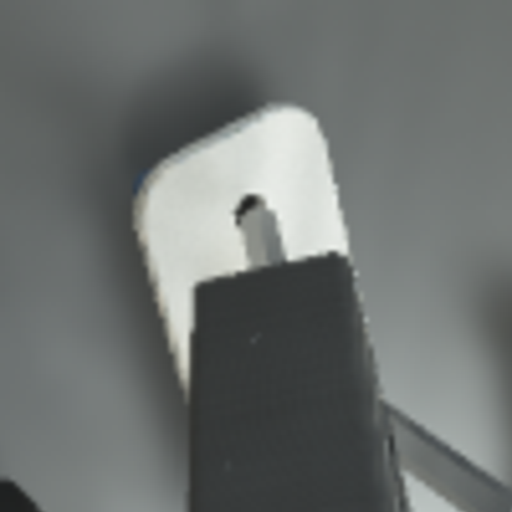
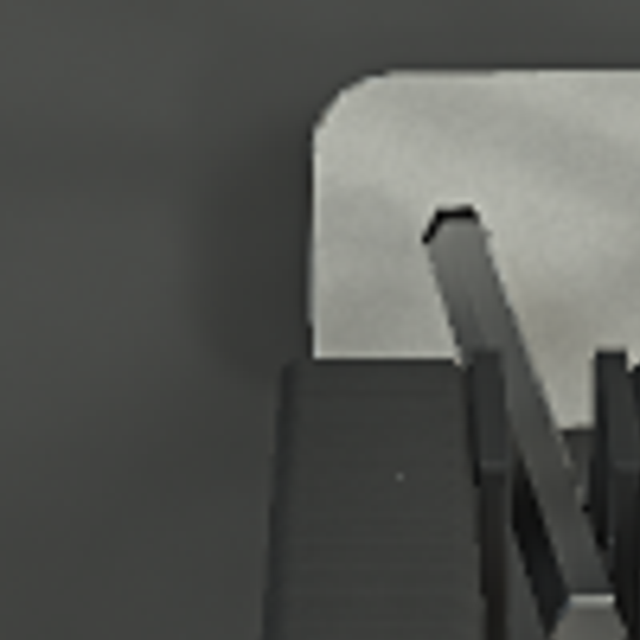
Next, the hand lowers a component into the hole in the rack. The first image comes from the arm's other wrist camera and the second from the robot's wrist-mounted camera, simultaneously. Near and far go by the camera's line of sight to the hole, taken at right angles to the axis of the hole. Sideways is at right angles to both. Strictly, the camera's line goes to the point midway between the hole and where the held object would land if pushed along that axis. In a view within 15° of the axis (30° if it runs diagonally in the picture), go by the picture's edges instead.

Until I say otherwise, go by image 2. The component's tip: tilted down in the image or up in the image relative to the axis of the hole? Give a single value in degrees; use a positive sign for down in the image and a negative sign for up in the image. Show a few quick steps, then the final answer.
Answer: Tip at (459, 247)
50 mm back along its center line: (567, 569)
If it were straight, that would be at (528, 218)
The difference has a component of 352.4 px down in the image
At about 15.02 px/mm, that's 352.4 / 15.02 = 23.5 mm
Its rear end leans asin(23.5 / 50) = 28° that way, so its tip points up in the image
Final answer: -28
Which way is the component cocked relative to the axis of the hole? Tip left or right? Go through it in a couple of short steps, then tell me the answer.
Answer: Tip at (459, 247)
50 mm back along its center line: (567, 569)
If it were straight, that would be at (528, 218)
The difference has a component of 45.7 px right
At about 14.54 px/mm, that's 45.7 / 14.54 = 3.1 mm
Its rear end leans asin(3.1 / 50) = 4° that way, so its tip points left
Final answer: left
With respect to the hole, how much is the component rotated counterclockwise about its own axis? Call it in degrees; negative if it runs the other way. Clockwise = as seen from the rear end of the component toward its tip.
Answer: -2
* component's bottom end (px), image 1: (258, 222)
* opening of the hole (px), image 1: (250, 211)
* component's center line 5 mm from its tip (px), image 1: (263, 242)
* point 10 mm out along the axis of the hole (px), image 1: (291, 236)
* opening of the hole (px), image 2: (455, 237)
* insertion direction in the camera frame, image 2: [-0.07, 0.21, 0.98]
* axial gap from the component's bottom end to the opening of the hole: 3.4 mm
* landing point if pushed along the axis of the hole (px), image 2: (455, 248)
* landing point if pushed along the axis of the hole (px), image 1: (245, 214)
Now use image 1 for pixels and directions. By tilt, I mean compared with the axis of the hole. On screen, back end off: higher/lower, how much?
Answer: Lower, 24°
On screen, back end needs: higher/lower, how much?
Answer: Higher, 24°
